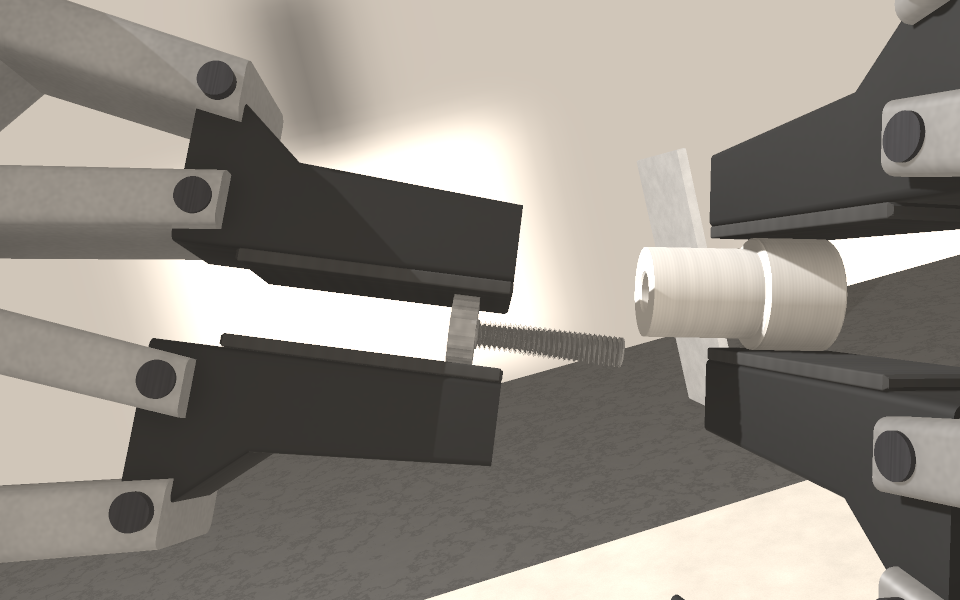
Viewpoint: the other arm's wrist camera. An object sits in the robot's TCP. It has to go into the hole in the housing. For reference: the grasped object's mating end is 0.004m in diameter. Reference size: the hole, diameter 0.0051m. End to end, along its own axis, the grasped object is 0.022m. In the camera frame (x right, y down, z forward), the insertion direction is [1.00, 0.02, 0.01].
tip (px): (622, 352)
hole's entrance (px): (644, 291)
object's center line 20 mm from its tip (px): (466, 332)
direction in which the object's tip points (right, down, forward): [0.99, 0.13, -0.02]
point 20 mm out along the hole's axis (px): (495, 288)
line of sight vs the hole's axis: 78 deg
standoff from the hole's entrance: 3.9 mm
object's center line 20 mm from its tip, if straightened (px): (464, 349)
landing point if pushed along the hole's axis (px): (652, 353)
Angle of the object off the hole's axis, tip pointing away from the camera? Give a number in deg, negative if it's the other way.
-2
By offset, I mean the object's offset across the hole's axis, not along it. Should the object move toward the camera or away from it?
away
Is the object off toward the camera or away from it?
toward
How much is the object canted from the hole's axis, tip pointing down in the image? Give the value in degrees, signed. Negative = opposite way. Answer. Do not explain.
6
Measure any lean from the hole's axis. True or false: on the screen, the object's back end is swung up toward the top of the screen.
True
